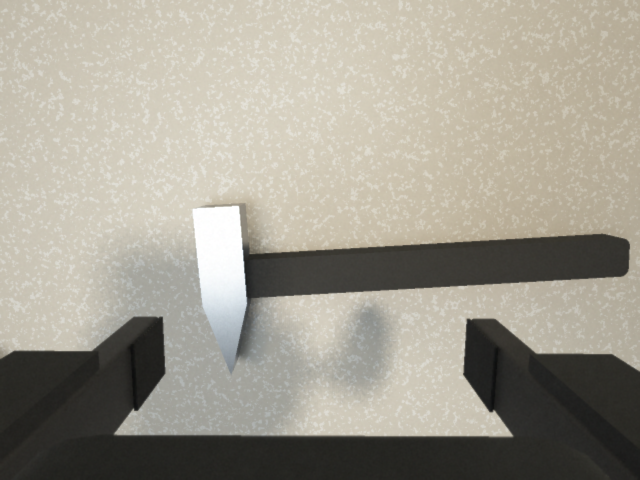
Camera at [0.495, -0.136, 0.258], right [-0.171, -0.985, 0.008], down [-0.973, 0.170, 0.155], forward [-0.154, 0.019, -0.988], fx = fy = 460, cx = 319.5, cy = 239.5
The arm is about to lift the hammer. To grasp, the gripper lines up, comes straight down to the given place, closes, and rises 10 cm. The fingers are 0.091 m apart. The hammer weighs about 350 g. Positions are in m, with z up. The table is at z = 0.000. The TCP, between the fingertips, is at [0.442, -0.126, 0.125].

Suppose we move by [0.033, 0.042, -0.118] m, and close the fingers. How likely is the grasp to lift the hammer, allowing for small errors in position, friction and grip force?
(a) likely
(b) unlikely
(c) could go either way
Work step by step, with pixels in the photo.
Open fingertips: [146, 219] and [313, 220]
Their height above the table: 0.007 m
Way in: clear.
The fingers overlap it by 0.016 m from their tips.
Width at the pads: 0.023 m
Once gripped, the pads press on it head-on.
Weight: about 350 g
Center of mass: [253, 271], 0.034 m horizontally from the middle of where it's gripped
The pads can hold that.
Answer: a

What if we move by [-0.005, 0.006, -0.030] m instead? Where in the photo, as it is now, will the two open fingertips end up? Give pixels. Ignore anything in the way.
[178, 330] and [424, 332]

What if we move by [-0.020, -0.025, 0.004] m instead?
[256, 399] and [559, 400]
